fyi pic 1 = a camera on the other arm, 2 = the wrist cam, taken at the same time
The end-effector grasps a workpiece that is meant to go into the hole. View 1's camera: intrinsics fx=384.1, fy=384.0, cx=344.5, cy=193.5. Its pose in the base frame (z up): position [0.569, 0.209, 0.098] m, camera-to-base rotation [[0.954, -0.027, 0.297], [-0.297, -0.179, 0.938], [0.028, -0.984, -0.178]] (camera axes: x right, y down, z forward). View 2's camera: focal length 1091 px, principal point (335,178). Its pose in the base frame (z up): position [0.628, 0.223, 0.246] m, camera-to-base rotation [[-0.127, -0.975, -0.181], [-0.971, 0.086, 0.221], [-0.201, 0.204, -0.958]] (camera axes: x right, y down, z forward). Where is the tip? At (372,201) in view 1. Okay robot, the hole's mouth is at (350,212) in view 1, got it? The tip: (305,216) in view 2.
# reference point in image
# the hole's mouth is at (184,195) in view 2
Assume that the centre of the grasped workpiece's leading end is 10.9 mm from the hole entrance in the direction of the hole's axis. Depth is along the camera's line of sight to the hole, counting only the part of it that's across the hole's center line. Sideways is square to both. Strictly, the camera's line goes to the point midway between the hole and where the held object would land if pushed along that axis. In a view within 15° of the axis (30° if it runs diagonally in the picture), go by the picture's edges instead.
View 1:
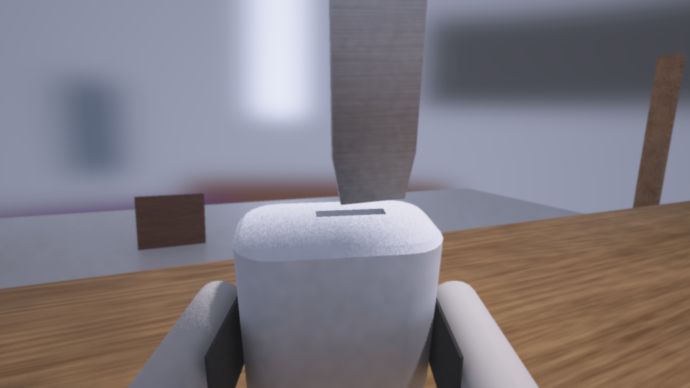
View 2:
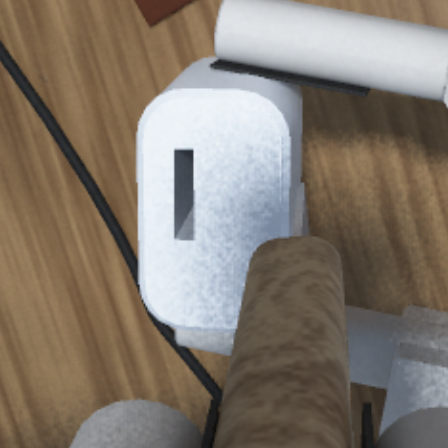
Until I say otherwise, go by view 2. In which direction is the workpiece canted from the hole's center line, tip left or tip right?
left

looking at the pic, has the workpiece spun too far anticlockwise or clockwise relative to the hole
anticlockwise

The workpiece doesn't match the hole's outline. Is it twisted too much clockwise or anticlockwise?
anticlockwise
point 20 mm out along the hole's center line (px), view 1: (352,122)
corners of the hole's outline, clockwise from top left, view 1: (315,211), (383,208), (386,214), (316,216)
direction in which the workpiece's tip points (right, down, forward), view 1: [0.00, 0.92, 0.39]
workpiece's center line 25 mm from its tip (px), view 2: (302,273)
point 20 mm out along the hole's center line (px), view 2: (162,231)
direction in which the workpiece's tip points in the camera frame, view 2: [-0.01, -0.27, 0.96]
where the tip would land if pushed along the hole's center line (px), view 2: (309,197)
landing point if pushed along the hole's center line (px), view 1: (370,259)

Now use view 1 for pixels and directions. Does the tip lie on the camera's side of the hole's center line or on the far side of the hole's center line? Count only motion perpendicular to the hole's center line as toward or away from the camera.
camera's side

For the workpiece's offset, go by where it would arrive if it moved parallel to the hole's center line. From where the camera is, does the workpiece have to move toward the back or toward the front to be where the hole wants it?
back
